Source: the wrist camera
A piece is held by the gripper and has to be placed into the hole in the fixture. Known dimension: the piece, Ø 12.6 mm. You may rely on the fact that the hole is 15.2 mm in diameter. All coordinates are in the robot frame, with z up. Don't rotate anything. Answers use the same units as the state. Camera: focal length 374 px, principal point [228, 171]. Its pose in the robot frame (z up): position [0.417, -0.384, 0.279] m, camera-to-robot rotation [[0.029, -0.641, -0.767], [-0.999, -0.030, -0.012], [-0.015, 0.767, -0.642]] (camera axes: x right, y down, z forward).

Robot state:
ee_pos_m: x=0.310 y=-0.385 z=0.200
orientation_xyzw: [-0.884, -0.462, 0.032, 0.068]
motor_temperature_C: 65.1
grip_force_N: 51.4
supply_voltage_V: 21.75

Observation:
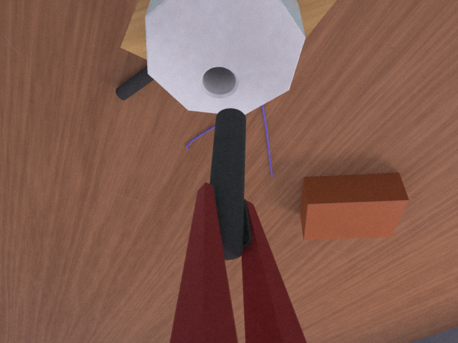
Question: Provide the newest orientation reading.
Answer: [-0.884, -0.462, 0.032, 0.068]
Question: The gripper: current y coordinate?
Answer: -0.385
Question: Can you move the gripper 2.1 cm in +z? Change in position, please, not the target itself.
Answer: x=0.000 y=0.000 z=0.021
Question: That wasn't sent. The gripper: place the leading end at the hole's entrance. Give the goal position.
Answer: x=0.312 y=-0.379 z=0.178
